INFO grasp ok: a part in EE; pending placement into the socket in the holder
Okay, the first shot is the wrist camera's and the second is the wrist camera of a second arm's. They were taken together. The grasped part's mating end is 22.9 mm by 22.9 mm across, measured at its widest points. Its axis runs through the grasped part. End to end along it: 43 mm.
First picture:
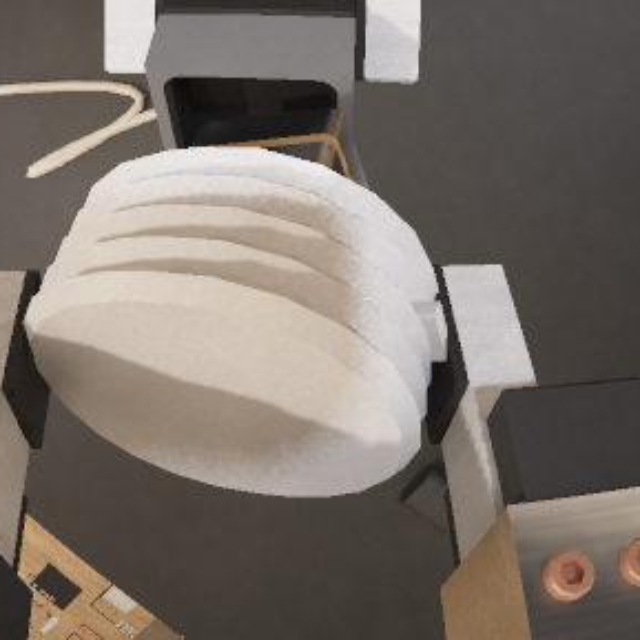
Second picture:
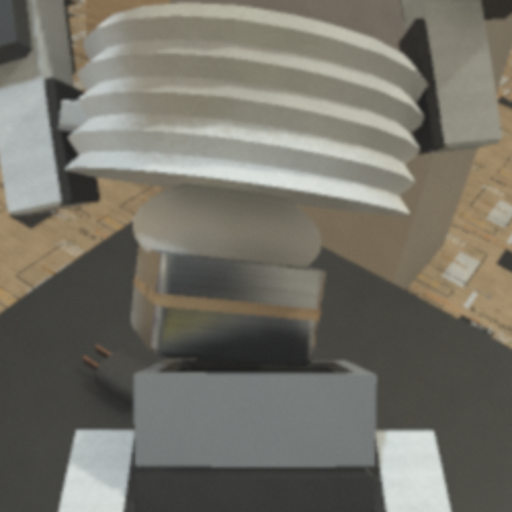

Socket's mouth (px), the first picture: (254, 137)
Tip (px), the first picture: (291, 169)
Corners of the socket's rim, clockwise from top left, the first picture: (168, 80), (331, 86), (329, 187), (189, 179)
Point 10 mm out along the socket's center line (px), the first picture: (246, 189)
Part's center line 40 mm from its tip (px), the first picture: (218, 396)
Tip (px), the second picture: (214, 345)
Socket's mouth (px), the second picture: (255, 366)
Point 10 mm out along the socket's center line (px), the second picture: (255, 295)
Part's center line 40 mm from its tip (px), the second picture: (252, 74)
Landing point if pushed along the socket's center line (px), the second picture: (214, 364)
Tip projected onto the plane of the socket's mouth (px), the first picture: (293, 155)
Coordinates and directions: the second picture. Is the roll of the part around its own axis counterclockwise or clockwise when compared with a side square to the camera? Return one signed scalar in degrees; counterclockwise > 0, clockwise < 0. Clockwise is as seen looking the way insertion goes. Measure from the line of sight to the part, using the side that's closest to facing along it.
15.4
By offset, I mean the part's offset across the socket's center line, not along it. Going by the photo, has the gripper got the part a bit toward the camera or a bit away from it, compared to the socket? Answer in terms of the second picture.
A bit away from the camera, 4 mm.
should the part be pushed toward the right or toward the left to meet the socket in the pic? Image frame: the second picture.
toward the right
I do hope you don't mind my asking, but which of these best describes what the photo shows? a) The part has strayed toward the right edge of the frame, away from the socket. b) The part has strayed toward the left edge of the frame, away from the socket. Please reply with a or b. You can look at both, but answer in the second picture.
b
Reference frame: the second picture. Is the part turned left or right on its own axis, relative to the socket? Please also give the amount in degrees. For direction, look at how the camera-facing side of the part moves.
Right, 18.0 degrees
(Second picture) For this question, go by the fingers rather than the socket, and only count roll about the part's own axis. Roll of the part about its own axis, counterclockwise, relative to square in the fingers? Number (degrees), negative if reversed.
21.0
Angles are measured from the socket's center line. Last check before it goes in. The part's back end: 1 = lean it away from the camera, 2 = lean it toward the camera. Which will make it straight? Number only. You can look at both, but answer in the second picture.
1
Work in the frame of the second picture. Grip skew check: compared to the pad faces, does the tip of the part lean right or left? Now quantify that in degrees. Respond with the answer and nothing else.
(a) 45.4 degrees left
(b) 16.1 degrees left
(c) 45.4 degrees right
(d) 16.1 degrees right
b
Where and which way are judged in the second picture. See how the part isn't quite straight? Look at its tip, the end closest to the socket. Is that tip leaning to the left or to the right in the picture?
Left
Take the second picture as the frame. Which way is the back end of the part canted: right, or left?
It's canted right.
